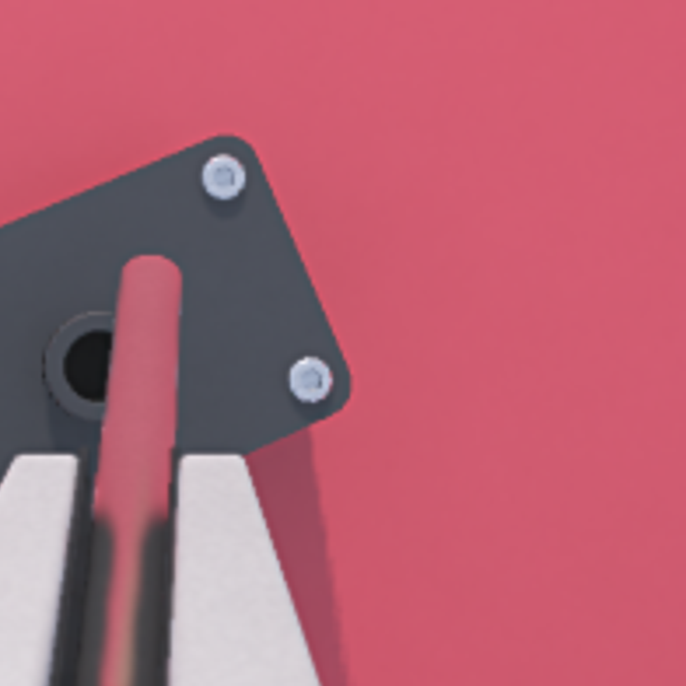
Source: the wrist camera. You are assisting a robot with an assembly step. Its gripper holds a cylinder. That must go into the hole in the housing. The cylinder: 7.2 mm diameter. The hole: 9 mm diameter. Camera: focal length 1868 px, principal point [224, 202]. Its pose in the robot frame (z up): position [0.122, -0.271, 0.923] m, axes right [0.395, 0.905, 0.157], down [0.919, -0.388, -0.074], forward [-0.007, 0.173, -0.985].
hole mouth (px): [100, 366]
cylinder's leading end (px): [150, 283]
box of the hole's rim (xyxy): [64, 330, 136, 402]
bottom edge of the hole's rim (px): [100, 402]
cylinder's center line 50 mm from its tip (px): [130, 538]
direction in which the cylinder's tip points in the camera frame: [0.00, -0.41, 0.91]
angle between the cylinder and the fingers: 0°
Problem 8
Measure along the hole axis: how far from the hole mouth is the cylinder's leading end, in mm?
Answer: Can't tell exactly from nearly end-on: roughly 9 to 34 mm. A look from the side would help.
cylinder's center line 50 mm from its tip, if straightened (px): [219, 264]
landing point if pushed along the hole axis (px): [127, 289]
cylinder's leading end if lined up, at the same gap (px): [120, 369]
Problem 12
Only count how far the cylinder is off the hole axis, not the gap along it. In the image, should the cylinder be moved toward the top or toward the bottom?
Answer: Bottom
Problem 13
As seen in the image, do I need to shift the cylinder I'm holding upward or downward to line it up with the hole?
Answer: downward
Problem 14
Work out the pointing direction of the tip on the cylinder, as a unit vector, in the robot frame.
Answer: [-0.39, 0.32, -0.87]
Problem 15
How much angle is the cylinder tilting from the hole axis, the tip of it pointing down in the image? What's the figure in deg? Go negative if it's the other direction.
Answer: -29
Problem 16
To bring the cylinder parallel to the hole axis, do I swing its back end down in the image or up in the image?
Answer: up
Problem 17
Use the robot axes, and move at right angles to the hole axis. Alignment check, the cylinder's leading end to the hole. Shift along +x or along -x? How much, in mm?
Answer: +x, 7.5 mm
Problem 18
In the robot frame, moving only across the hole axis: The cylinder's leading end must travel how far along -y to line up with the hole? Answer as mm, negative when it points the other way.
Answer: 6.9
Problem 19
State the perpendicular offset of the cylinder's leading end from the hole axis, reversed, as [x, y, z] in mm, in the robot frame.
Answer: [7.5, -6.9, 0.0]
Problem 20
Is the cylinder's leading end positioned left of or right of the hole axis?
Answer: right
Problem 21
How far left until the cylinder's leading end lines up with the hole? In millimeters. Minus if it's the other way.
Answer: 3.4
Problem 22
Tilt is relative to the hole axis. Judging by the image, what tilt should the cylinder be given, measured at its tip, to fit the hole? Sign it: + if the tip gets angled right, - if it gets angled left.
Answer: -8°
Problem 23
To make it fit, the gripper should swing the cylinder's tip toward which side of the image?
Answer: Left
